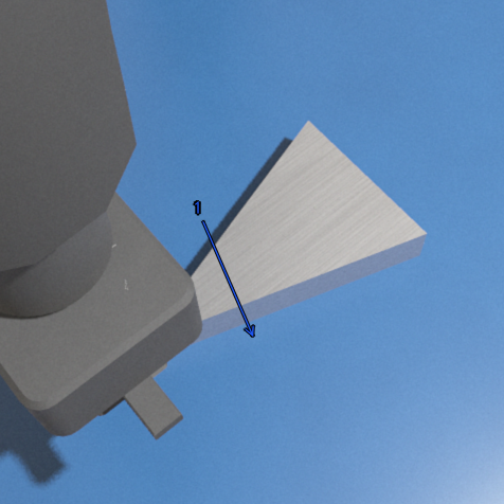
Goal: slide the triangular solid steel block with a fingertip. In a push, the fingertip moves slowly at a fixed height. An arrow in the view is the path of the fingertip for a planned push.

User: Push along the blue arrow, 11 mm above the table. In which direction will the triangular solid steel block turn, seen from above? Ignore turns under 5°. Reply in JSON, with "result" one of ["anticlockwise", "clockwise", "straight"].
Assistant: {"result": "anticlockwise"}
